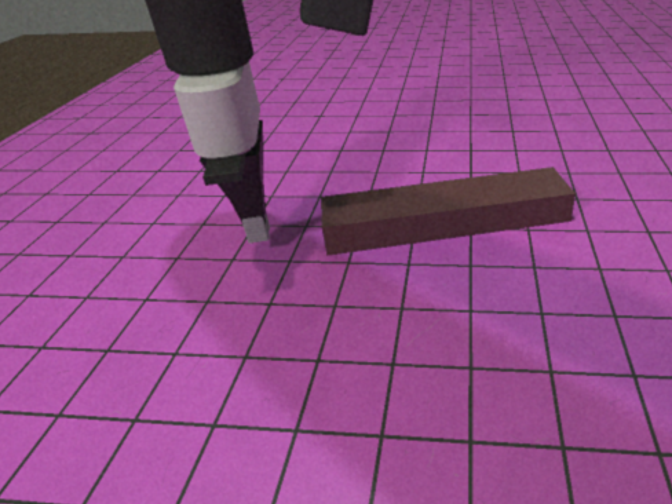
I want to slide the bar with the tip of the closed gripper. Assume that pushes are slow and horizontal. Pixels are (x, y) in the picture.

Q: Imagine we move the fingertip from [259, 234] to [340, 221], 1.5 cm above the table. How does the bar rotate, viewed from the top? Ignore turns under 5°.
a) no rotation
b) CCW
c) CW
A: a
